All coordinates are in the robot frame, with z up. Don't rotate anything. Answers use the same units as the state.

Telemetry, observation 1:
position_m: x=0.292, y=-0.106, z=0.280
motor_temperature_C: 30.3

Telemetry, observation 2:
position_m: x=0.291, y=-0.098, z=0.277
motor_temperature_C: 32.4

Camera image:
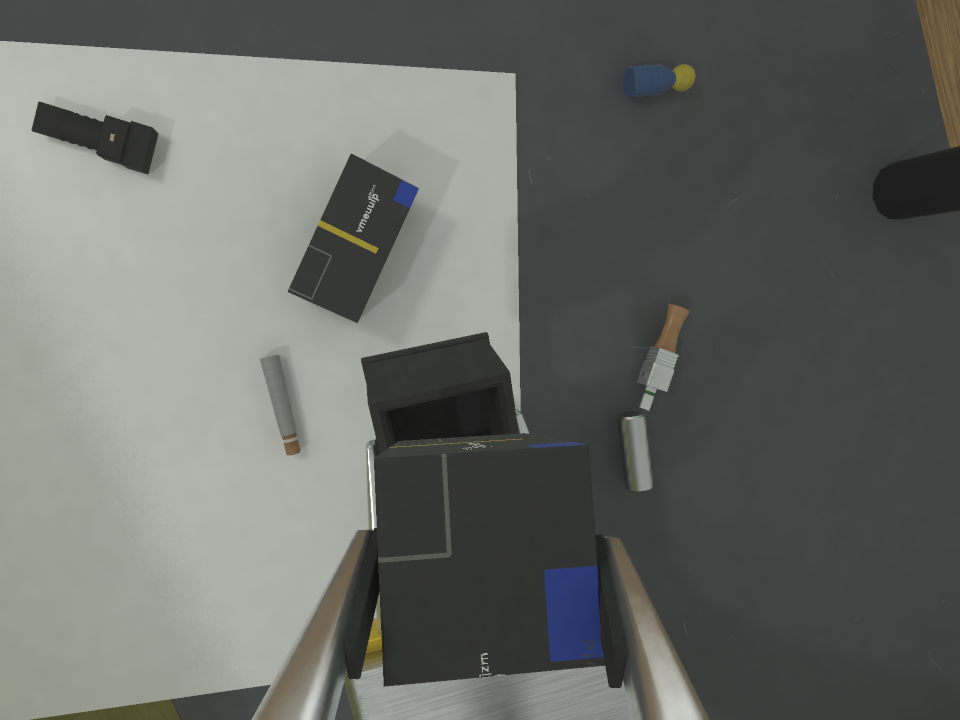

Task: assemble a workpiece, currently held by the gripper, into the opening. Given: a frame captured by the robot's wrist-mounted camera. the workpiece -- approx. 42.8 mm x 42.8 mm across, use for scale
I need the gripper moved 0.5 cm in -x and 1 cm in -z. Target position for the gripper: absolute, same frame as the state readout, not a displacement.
x=0.286, y=-0.098, z=0.267

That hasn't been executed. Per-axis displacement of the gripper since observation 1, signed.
x=-0.001, y=0.008, z=-0.003
